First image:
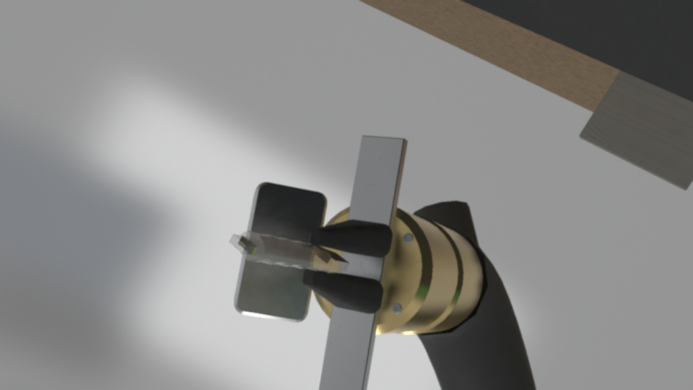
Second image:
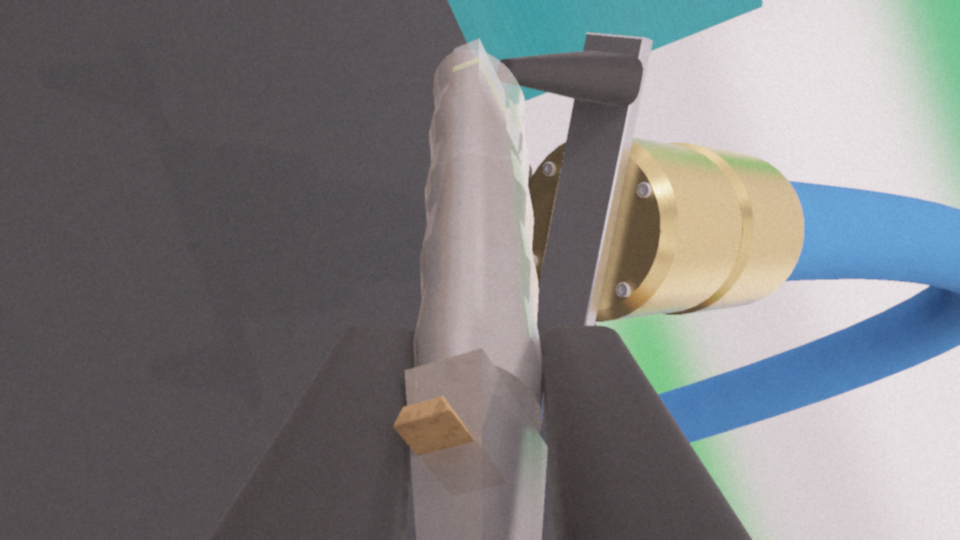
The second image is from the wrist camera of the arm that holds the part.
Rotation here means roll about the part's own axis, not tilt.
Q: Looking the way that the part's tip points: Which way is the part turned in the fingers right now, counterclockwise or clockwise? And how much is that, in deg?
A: counterclockwise, 23.8°
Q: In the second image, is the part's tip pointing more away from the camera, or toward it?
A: away
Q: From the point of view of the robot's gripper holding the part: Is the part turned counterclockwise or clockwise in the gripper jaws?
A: counterclockwise
